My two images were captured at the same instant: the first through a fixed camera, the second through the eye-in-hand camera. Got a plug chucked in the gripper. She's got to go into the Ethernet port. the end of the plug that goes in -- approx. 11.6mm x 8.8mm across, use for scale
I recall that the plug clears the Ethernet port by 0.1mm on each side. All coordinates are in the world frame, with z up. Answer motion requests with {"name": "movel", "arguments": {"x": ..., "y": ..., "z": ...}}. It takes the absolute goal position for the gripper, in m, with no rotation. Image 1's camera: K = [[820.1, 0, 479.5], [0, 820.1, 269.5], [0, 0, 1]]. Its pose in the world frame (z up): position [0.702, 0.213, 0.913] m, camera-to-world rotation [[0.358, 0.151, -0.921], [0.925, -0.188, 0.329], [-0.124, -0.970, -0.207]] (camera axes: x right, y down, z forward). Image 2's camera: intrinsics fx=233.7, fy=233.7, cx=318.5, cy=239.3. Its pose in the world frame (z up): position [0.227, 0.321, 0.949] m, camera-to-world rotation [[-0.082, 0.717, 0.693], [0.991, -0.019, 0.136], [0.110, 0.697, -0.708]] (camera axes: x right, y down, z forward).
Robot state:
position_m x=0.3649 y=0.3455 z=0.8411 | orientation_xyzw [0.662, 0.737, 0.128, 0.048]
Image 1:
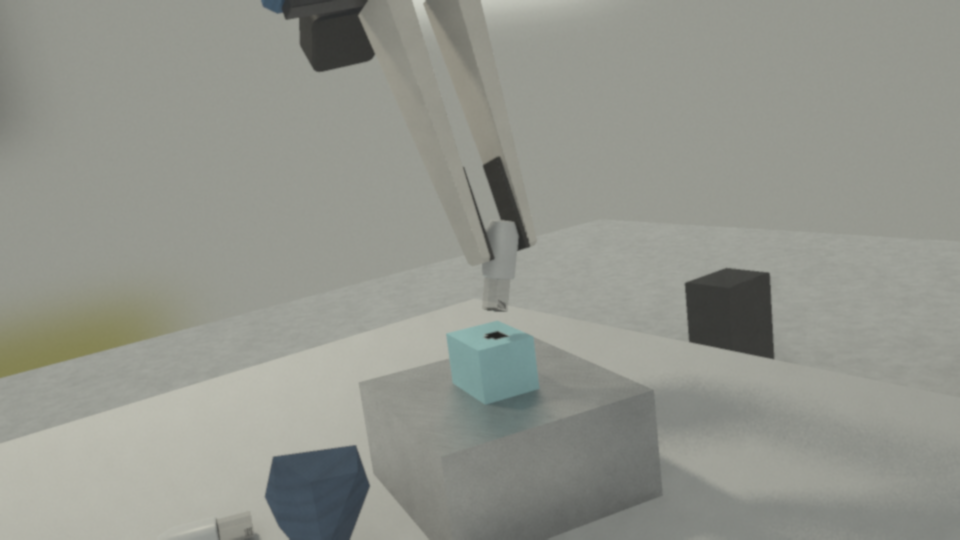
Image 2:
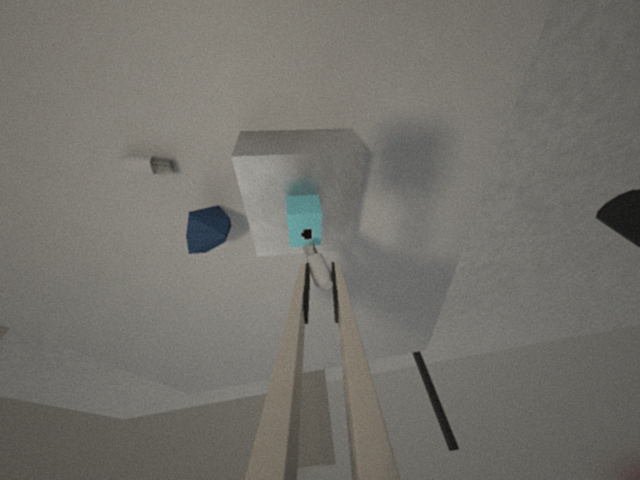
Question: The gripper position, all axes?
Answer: x=0.3649 y=0.3455 z=0.8411

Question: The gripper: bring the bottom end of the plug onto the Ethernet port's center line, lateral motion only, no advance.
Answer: {"name": "movel", "arguments": {"x": 0.3629, "y": 0.3455, "z": 0.8411}}
